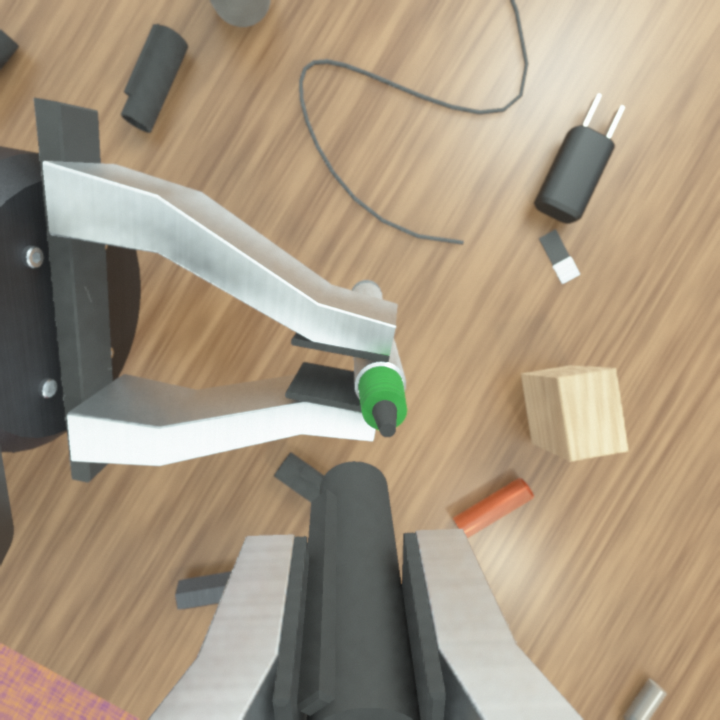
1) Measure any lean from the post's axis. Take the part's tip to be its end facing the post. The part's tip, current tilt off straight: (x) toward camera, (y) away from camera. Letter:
x
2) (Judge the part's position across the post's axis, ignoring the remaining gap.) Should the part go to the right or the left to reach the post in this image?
The right
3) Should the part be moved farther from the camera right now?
No
